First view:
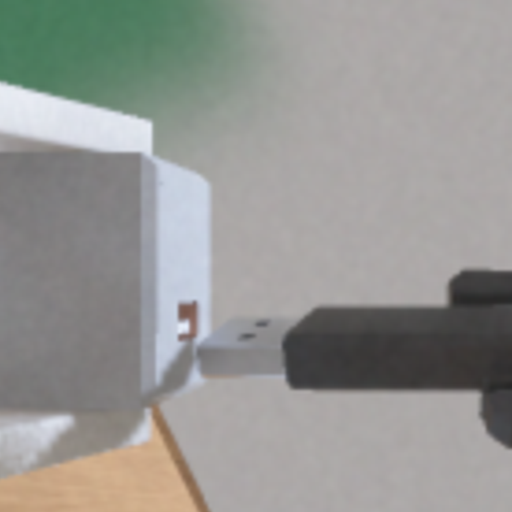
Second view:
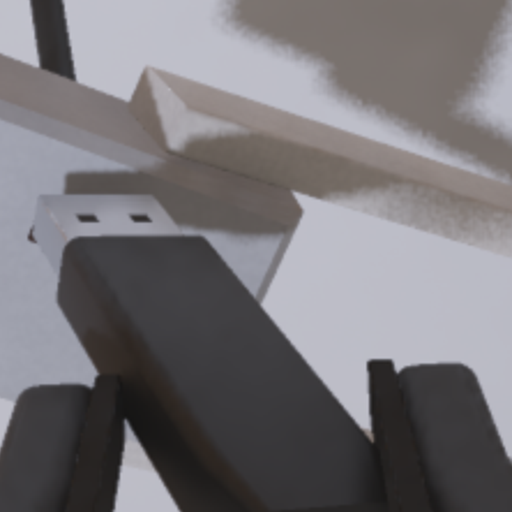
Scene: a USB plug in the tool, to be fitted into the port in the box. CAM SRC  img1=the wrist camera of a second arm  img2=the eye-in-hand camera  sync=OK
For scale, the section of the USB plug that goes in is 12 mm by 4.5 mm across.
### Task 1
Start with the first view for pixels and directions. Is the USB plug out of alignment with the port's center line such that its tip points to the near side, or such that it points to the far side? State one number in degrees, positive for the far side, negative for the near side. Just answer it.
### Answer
13.6

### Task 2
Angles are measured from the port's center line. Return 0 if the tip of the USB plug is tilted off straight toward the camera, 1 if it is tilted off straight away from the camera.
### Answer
1

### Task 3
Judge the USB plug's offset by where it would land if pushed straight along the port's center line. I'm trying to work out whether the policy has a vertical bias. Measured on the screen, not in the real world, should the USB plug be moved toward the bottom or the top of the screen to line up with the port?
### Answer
Top

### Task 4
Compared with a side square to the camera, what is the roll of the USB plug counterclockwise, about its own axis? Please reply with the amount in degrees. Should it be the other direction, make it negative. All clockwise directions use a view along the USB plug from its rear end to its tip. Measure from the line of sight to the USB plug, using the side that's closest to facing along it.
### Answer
18.3

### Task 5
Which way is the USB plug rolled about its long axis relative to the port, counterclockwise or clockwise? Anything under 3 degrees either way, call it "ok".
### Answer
Counterclockwise

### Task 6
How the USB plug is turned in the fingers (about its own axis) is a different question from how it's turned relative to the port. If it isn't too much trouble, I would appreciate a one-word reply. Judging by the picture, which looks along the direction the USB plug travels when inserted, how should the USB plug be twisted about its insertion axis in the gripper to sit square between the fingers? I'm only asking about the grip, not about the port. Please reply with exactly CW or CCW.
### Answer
CCW

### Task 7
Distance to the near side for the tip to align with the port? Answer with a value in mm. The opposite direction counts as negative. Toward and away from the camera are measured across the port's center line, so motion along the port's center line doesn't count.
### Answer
2

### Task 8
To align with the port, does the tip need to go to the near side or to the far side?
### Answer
Near side
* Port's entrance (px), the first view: [188, 320]
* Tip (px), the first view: [215, 346]
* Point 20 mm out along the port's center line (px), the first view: [342, 320]
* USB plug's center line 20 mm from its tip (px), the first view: [361, 347]
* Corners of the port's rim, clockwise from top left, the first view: [178, 302], [197, 301], [197, 337], [178, 341]
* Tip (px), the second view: [92, 214]
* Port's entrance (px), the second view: [92, 238]
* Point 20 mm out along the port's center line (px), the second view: [112, 320]
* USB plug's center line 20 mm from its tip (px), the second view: [160, 311]
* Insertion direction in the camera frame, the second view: [-0.13, -0.28, 0.95]
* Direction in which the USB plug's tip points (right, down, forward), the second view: [-0.33, -0.37, 0.87]
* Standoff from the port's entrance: 3 mm
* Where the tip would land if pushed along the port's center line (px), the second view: [90, 202]
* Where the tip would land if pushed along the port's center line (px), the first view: [190, 346]
